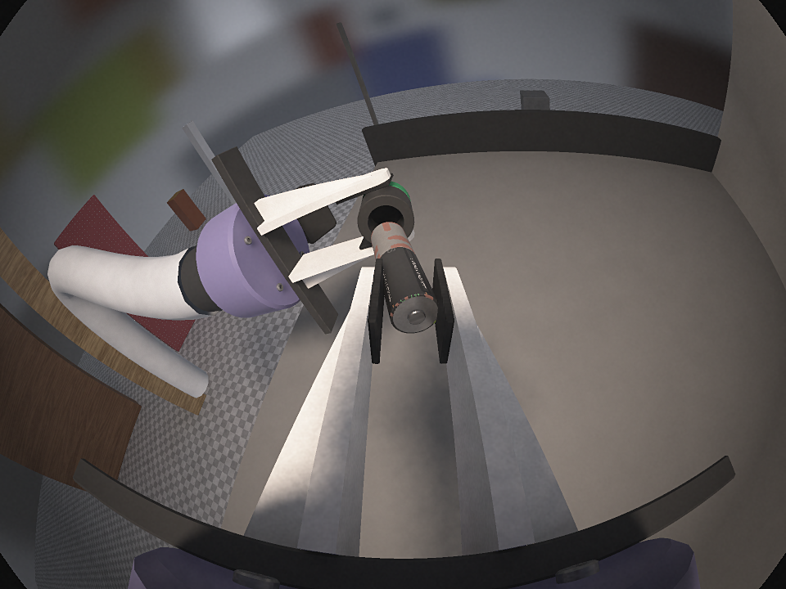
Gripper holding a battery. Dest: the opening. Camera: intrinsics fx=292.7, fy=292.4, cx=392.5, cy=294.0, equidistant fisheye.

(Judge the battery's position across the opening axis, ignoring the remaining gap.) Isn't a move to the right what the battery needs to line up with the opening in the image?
No
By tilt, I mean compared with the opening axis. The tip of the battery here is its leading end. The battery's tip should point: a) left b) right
b
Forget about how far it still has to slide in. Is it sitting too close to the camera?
No
